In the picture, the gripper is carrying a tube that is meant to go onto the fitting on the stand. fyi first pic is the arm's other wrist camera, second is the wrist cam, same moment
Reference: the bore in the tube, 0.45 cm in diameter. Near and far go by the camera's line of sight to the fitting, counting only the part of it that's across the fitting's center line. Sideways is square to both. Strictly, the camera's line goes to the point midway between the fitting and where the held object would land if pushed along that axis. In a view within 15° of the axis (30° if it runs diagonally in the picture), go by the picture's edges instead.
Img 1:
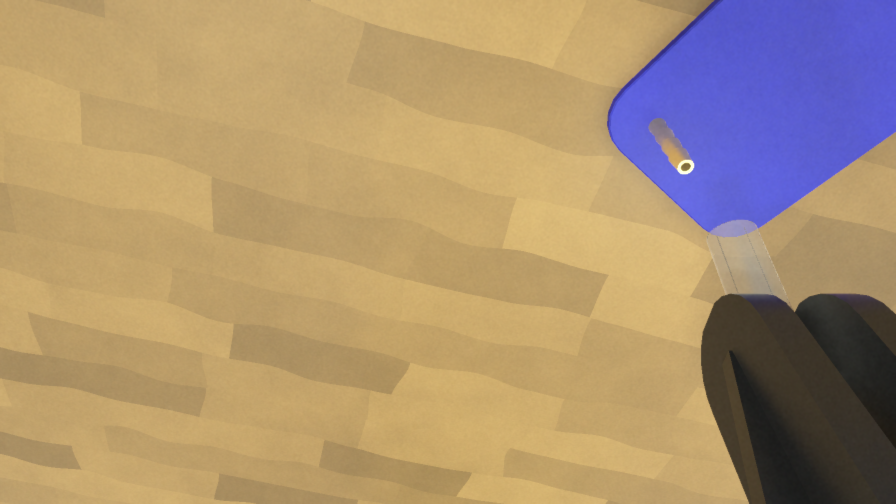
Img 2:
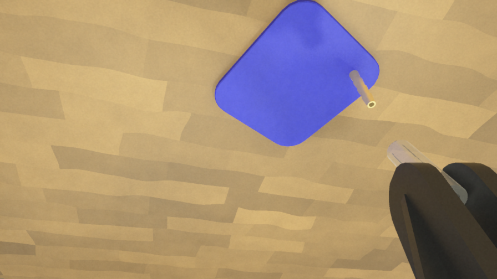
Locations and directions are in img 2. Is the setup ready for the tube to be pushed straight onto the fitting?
No. Tilt the tube's tail end 9° to the left and 18° further from the camera, pivoting on its leading end. Then slide it straight on.
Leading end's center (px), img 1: [730, 233]
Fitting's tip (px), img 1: [685, 167]
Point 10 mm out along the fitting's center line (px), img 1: [701, 189]
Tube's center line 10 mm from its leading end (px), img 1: [750, 282]
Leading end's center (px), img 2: [399, 150]
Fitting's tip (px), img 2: [371, 104]
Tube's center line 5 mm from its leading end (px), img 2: [406, 157]
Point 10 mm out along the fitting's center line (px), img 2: [381, 120]
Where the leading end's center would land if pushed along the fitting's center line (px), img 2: [371, 104]
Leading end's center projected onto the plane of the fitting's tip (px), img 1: [685, 167]
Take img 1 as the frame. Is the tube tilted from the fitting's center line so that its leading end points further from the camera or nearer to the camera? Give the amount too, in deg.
17° nearer
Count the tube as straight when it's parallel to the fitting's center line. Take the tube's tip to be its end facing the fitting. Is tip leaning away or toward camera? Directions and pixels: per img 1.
toward
